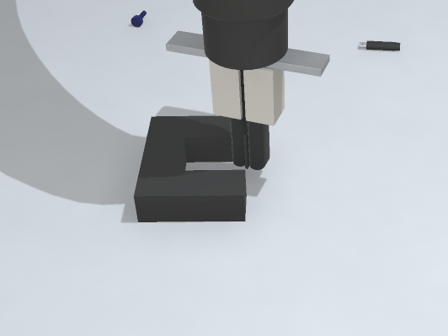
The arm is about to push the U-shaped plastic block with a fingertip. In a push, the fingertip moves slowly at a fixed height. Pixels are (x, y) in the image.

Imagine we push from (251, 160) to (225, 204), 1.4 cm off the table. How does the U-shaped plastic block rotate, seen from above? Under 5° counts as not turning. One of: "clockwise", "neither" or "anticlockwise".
clockwise
